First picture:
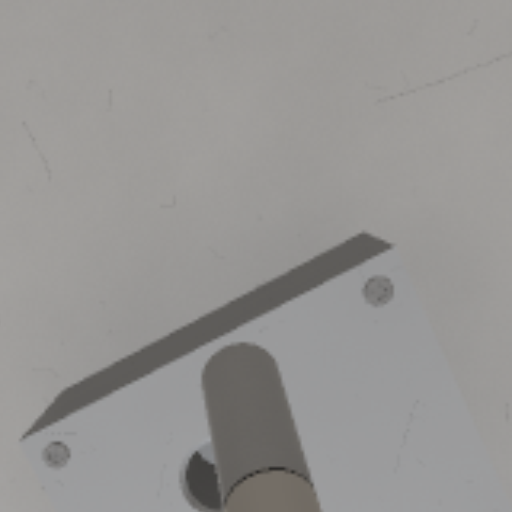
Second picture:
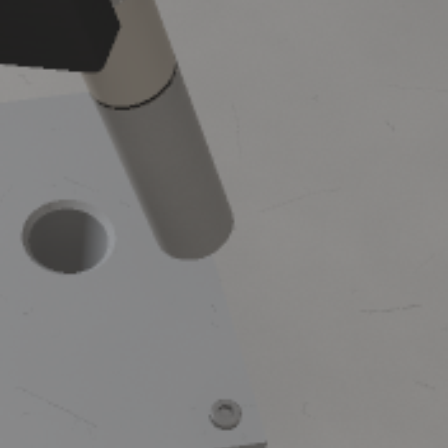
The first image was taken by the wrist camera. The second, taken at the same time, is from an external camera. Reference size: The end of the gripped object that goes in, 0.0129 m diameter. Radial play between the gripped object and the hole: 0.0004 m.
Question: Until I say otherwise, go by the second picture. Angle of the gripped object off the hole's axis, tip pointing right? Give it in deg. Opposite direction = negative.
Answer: 19

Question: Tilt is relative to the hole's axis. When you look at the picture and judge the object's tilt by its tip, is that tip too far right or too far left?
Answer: The tip is too far right.

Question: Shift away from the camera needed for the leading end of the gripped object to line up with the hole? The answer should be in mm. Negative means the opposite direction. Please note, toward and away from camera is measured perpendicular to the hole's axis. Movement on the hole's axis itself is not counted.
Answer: 6.2

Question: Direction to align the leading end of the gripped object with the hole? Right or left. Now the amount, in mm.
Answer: Left, 20.4 mm

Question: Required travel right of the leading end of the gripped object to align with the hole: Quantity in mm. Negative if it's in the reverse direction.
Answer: -20.4

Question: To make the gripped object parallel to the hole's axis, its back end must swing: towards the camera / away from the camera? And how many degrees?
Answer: Away, 4°

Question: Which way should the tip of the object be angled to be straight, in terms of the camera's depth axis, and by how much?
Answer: Toward the camera, 4°
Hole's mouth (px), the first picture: [222, 477]
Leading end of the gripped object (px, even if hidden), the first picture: [239, 375]
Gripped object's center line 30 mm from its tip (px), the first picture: [261, 470]
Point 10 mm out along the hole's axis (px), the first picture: [221, 491]
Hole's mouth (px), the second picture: [68, 236]
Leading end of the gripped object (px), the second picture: [195, 229]
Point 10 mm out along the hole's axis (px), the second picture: [71, 200]
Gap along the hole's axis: 14.3 mm
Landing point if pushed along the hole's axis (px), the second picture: [186, 280]
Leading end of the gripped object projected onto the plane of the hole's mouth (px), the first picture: [239, 362]
